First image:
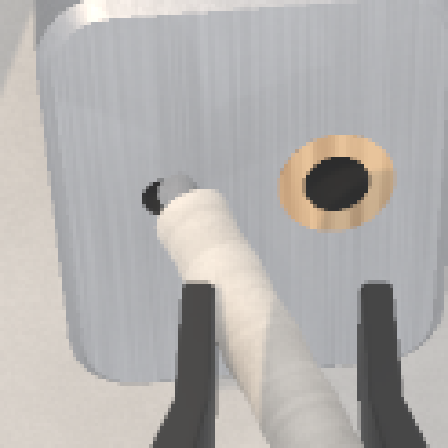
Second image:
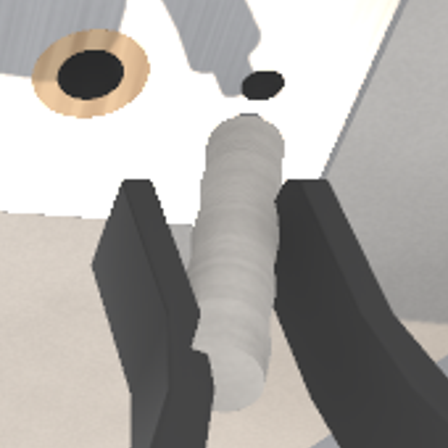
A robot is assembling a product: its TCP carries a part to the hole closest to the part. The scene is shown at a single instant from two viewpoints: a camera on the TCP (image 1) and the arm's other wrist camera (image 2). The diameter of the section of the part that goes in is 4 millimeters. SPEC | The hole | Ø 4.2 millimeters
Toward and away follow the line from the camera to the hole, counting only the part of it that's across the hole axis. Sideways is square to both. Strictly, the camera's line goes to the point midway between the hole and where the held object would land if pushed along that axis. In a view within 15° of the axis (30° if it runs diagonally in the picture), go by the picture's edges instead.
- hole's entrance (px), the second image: (262, 85)
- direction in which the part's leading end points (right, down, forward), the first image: [-0.40, -0.71, 0.58]
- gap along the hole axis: 3.1 mm
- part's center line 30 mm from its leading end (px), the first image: (294, 403)
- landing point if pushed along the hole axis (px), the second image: (242, 108)
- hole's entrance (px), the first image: (163, 197)
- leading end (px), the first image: (175, 187)
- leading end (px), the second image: (247, 127)

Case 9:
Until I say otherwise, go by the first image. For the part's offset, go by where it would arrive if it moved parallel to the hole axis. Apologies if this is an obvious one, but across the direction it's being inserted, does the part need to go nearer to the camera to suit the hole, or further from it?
further
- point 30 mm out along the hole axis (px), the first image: (186, 389)
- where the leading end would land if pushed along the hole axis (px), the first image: (172, 170)

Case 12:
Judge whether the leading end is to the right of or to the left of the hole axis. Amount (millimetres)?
right, 1.4 mm

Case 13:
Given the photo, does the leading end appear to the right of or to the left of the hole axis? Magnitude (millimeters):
right, 1.4 mm
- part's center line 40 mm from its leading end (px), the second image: (222, 343)
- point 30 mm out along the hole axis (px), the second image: (329, 287)

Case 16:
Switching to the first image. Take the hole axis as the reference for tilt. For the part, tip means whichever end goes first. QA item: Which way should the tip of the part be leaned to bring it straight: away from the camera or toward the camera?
The tip should be leaned 11° away from the camera.

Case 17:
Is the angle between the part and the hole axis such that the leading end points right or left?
left

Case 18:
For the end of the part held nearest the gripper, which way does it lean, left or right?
right

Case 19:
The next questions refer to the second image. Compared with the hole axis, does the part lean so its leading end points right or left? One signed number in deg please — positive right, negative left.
10

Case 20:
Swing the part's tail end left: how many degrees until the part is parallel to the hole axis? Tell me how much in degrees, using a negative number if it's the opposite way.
-10
